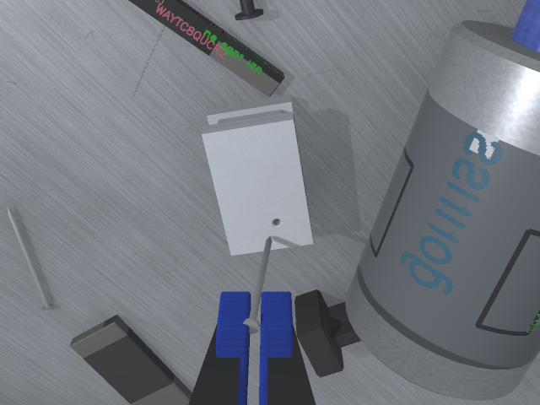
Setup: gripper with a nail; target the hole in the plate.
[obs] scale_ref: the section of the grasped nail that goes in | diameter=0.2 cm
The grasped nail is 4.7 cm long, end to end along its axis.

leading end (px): [269, 236]
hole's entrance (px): [277, 222]
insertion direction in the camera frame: [0.00, -0.47, 0.88]
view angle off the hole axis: 31 degrees
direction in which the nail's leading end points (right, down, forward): [0.10, -0.43, 0.90]

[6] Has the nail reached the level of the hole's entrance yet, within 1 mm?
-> yes
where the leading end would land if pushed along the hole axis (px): [269, 236]
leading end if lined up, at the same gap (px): [277, 223]

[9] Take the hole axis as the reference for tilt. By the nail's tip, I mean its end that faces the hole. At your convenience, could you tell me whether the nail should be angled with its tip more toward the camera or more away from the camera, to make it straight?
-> Toward

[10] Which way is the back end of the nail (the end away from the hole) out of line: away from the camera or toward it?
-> Toward it

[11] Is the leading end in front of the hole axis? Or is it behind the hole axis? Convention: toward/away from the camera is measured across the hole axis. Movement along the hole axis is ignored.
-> behind

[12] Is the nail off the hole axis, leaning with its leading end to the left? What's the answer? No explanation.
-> no
